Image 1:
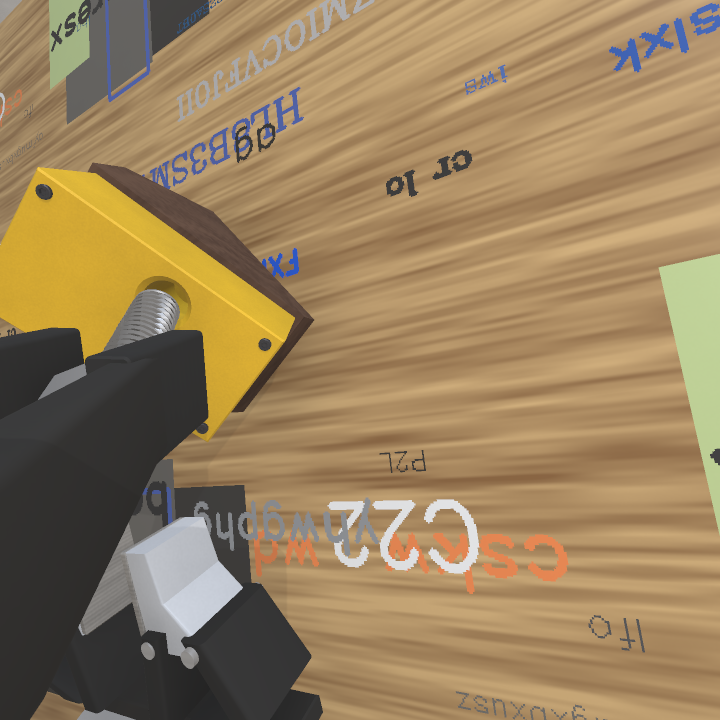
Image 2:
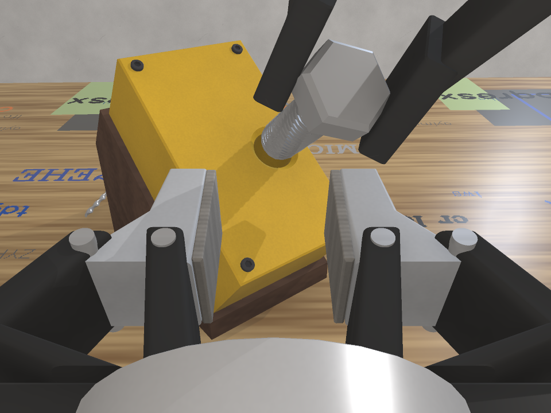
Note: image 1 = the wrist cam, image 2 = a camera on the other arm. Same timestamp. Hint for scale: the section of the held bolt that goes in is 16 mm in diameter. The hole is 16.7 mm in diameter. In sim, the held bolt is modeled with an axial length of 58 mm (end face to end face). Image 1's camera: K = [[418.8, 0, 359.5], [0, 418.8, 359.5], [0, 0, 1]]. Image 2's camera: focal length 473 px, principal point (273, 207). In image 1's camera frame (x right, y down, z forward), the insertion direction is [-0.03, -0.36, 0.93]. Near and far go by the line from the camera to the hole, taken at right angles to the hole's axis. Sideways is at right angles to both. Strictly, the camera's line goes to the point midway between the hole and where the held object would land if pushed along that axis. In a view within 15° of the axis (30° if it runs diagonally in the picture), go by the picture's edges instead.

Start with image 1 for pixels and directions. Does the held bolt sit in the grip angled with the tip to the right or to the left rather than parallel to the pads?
left

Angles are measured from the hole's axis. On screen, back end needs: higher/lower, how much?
Higher, 18°

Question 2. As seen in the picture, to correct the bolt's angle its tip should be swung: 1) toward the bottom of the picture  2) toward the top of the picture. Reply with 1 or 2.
1

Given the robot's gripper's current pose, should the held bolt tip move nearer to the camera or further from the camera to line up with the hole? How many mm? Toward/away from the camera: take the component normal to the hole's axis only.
nearer, 0.2 mm
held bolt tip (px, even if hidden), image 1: (157, 307)
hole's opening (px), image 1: (163, 303)
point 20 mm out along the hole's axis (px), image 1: (138, 317)
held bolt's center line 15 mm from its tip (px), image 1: (145, 331)
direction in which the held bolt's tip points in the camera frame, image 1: [-0.11, -0.62, 0.77]
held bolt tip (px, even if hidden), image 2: (279, 141)
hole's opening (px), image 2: (274, 147)
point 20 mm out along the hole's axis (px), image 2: (295, 117)
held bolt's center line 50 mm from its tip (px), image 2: (337, 94)
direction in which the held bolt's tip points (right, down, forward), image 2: [-0.34, 0.15, 0.93]
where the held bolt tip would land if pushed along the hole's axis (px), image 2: (274, 147)
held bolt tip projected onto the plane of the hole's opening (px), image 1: (162, 304)
